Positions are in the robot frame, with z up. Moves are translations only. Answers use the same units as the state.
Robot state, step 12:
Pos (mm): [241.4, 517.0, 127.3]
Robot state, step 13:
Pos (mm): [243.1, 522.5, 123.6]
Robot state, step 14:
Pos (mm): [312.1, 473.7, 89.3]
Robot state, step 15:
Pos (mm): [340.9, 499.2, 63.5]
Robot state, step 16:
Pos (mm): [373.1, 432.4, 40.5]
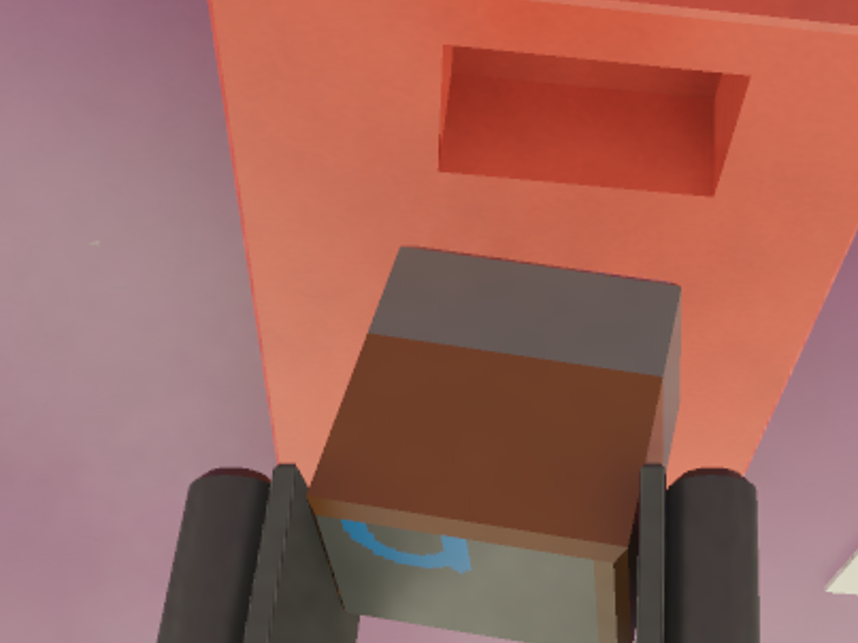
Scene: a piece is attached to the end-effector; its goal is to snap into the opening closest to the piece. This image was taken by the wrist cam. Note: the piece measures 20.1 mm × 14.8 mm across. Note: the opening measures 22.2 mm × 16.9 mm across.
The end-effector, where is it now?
[373.1, 432.4, 40.5]
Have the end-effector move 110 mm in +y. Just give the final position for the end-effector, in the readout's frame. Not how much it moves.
[373.1, 542.4, 40.5]
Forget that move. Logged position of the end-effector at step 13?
[243.1, 522.5, 123.6]
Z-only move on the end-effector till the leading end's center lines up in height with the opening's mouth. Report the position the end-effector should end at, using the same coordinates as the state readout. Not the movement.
[373.1, 432.4, 27.1]
